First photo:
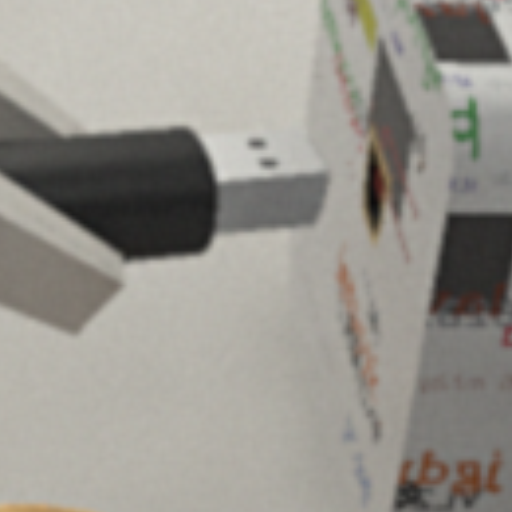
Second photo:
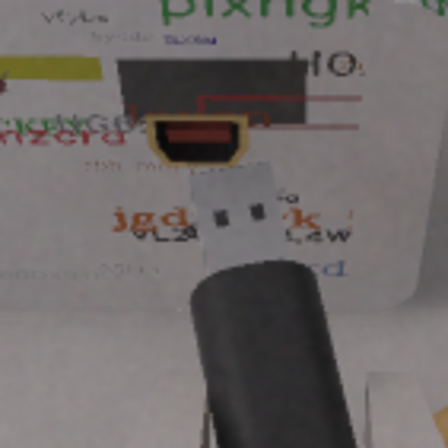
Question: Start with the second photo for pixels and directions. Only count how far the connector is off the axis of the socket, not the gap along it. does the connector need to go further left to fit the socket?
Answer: yes

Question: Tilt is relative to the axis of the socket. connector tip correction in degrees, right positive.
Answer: 12

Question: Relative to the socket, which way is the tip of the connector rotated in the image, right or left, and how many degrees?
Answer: Left, 12 degrees

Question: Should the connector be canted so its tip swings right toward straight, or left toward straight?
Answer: Right

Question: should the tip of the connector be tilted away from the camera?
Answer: no

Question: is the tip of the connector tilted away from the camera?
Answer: yes

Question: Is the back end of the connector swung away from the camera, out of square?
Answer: No

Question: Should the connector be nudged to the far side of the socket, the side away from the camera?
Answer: Yes
